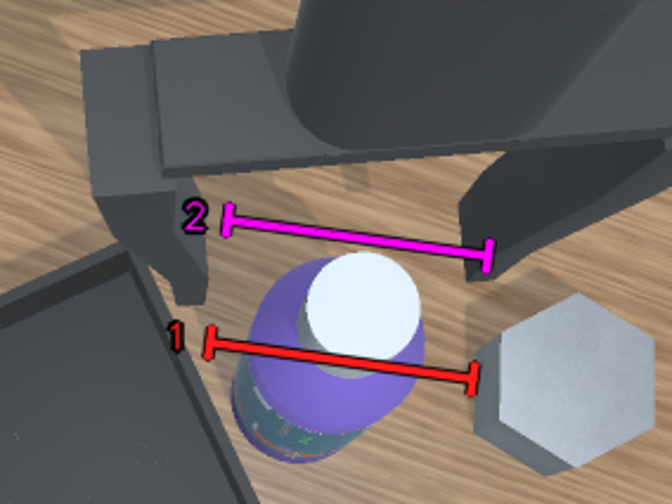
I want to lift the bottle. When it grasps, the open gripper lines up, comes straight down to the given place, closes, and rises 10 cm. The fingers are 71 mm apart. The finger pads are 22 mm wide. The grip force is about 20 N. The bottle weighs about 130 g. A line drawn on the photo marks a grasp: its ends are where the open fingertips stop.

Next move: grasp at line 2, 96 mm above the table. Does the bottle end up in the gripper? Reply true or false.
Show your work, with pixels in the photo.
Open fingertips: (227, 220) and (488, 255)
Way in: clear.
The fingers overlap it by 3 mm from their tips.
They meet a corner or a slope.
That's too steep for friction to hold.
Answer: false
